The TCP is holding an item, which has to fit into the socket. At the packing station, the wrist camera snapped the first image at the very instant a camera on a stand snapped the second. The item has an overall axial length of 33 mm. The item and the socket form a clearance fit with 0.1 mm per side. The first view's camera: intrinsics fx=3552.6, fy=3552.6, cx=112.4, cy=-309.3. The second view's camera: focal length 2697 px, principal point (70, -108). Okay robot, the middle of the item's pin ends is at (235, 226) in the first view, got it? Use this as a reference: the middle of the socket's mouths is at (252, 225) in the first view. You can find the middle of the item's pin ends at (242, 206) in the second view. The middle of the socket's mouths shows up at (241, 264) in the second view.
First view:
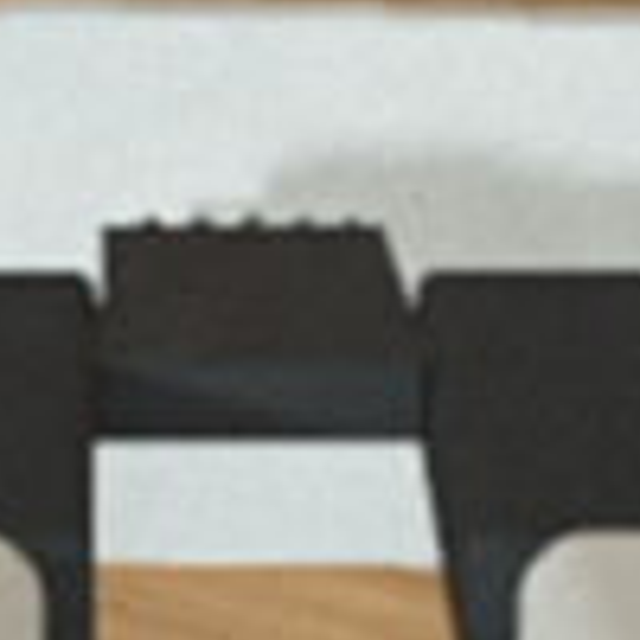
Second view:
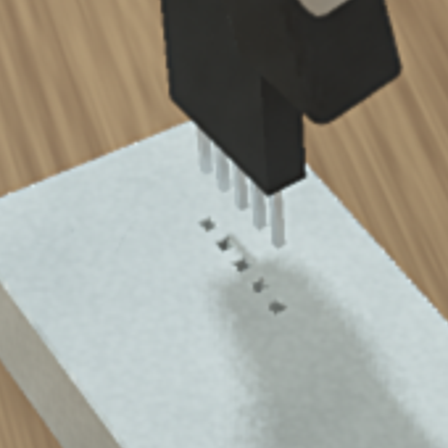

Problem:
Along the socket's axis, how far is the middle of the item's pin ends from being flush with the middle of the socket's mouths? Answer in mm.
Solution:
5.0 mm

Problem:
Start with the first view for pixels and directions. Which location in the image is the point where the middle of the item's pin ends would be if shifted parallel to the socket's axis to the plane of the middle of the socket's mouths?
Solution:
(225, 211)

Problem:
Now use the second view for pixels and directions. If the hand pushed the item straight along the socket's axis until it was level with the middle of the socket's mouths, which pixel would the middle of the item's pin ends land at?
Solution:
(239, 250)

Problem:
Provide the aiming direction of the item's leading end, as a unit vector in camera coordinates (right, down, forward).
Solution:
[0.09, 0.79, 0.61]

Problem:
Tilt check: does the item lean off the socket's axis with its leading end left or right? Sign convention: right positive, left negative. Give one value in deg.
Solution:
5

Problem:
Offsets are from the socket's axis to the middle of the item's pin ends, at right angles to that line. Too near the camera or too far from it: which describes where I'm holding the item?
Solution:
Too far from it.

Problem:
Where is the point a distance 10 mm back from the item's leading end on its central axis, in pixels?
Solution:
(234, 114)

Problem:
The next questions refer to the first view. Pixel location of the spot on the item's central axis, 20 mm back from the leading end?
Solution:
(251, 323)

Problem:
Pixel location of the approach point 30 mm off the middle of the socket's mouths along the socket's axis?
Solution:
(326, 330)

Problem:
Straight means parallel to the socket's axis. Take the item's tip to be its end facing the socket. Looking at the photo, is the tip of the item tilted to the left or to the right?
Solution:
To the right.
